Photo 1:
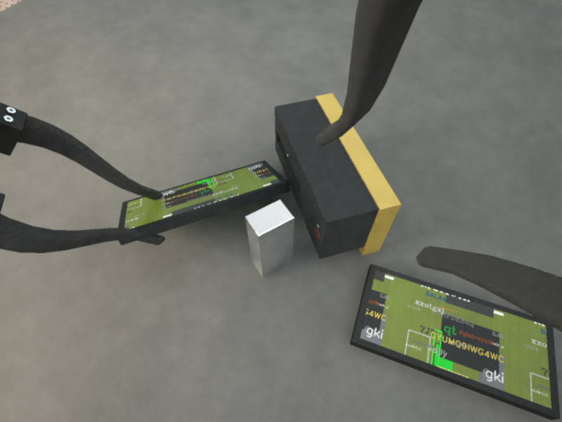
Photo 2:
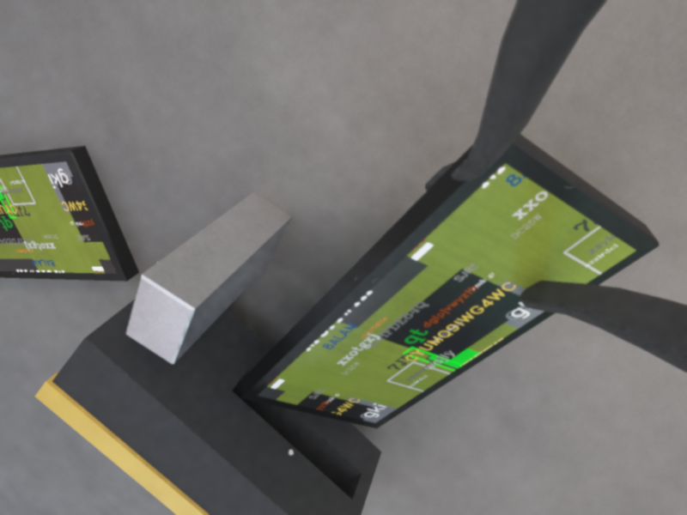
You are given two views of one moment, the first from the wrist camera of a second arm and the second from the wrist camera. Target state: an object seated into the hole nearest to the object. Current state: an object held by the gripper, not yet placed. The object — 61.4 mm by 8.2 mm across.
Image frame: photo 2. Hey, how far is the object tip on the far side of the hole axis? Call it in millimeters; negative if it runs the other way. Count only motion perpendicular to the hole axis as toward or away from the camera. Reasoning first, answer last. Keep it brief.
Photo 2: leading end at [313, 405], hole at [300, 434]
Photo 1: leading end at [276, 174], hole at [287, 162]
Let g be the gap along the axis, d the offset away from photo 2's camera, and s the offset downward in photo 2
s ≈ -7.1 mm
In photo 2 it looks 9.2 mm out along the axis: 0.64 g + 0.77 d + 0.02 s = 9.2
In photo 1 it looks 11.1 mm out along the axis: 0.98 g + 0.21 d + 0.06 s = 11.1
Solving: g = 11.1 mm, d = 2.9 mm
Final answer: 2.9
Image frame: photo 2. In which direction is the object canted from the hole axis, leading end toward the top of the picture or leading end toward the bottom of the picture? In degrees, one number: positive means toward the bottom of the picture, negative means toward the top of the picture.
5
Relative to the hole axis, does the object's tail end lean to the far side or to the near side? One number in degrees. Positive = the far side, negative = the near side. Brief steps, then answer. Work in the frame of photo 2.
Leading end at [313, 405]
50 mm back along its center line: [391, 343]
If it were straight, that would be at [401, 353]
The difference has a component of 3.5 px to the near side
At about 1.74 px/mm, that's 3.5 / 1.74 = 2.0 mm
Its tail end leans asin(2.0 / 50) = 2° that way, so its leading end points to the far side
Final answer: -2
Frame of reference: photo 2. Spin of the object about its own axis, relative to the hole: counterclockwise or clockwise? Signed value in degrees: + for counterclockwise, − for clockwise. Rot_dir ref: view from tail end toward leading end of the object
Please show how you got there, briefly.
Across its leading end, its midline runs from [313, 397] to [313, 413]
Matched to the hole, that would run from [316, 399] to [309, 411]
So it's rolled about 28° counterclockwise
Final answer: 28
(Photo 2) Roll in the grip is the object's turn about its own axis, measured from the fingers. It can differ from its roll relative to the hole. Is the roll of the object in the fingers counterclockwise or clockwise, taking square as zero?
Counterclockwise
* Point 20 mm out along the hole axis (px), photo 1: [264, 167]
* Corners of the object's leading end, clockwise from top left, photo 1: [265, 160], [288, 182], [290, 190], [267, 167]
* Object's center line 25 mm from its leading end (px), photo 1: [248, 182]
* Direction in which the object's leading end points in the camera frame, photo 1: [0.93, -0.31, 0.21]
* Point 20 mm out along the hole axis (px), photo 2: [330, 417]
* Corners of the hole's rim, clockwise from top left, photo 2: [248, 368], [361, 473], [352, 499], [231, 390]
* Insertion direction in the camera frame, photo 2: [-0.64, 0.53, 0.55]
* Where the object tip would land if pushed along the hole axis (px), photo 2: [297, 415]
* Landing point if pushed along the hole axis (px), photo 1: [289, 171]
